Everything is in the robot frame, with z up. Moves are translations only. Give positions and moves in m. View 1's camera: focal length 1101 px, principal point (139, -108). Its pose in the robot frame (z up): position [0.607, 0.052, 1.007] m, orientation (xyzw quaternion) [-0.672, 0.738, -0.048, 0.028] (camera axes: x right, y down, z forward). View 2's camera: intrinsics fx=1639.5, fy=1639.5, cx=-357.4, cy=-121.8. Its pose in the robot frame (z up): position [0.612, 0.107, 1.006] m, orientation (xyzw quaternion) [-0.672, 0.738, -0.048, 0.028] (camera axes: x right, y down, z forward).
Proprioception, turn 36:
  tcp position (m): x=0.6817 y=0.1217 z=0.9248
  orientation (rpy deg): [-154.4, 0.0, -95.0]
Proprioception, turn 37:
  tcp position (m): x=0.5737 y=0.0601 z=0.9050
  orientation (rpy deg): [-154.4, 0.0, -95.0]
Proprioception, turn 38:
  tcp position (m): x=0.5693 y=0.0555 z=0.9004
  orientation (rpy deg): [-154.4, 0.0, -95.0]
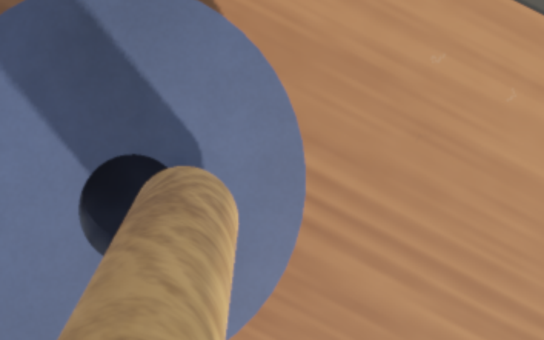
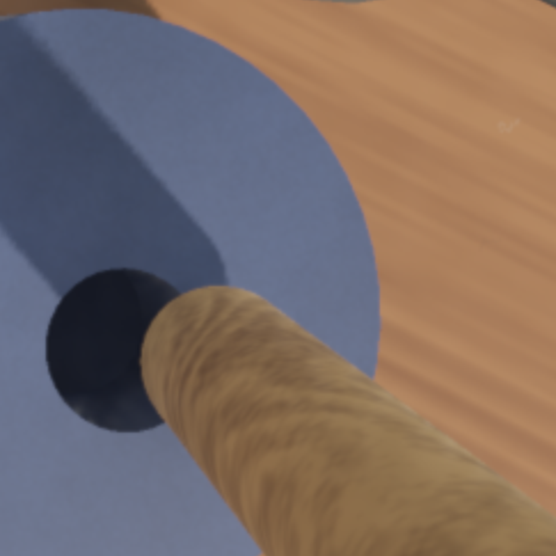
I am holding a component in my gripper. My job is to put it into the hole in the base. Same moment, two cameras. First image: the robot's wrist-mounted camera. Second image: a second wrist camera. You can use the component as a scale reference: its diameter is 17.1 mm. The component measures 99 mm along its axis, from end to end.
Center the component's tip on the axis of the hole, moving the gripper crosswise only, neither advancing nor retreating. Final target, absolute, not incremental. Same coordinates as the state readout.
x=0.5706 y=0.0641 z=0.9004
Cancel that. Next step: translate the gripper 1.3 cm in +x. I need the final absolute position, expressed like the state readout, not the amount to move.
x=0.5823 y=0.0555 z=0.9004
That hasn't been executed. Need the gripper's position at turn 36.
x=0.6817 y=0.1217 z=0.9248
